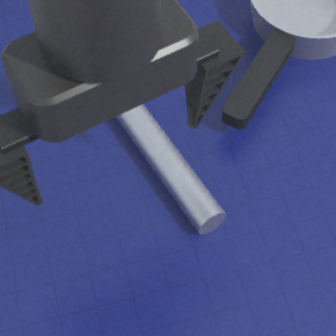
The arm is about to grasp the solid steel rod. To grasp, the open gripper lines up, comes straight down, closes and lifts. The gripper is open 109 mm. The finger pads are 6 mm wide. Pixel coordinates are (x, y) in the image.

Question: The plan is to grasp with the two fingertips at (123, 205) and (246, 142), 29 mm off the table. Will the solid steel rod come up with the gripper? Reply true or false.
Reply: false
